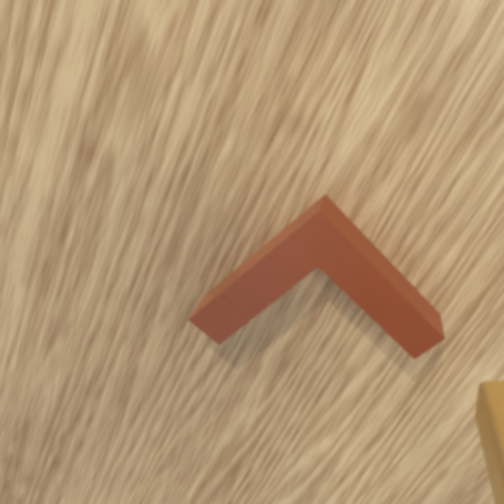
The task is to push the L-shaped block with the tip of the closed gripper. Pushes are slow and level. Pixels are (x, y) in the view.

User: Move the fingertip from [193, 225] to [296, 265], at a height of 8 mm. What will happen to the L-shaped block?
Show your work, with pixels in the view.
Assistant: In the view, it goes mostly right.
The center of mass is at [322, 280].
The push's line passes through the center of mass.
Pushing right, through the center of mass, slides it with almost no turn.
Answer: It slides along with almost no turn.
